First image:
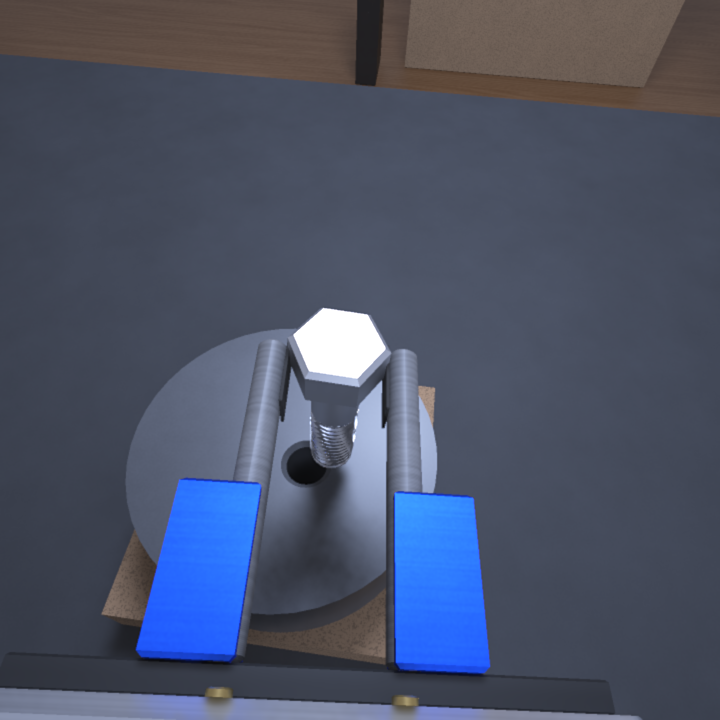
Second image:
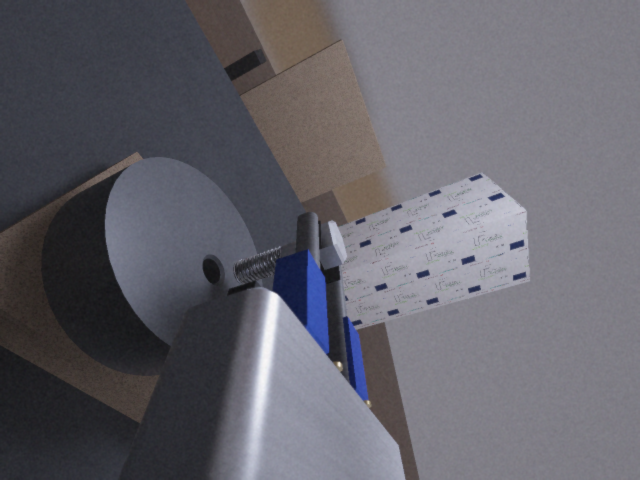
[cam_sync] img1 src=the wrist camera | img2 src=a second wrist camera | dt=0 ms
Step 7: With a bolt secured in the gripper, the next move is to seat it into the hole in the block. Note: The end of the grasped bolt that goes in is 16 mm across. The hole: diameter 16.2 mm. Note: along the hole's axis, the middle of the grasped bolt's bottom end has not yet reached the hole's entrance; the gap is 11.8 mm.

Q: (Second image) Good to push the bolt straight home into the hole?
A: No. Swing the bolt's tail end 2.1° toward the top of the picture, pivoting on its leading end. Shift the bolt 7.5 mm toward the top of the picture and 6.6 mm to the near side. Then guide it straight in.
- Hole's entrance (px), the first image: (306, 463)
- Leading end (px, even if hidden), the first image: (331, 449)
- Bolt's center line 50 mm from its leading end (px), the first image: (337, 375)
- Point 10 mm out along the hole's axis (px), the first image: (305, 452)
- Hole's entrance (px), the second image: (214, 269)
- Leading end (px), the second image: (239, 273)
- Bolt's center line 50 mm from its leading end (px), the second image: (313, 249)
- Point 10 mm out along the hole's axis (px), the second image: (227, 264)
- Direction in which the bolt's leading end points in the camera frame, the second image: [-0.93, 0.31, 0.22]
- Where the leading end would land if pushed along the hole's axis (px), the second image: (224, 278)
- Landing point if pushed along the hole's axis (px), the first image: (331, 462)
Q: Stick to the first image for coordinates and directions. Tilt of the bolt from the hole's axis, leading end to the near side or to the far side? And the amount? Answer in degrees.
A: Far side, 0.5°
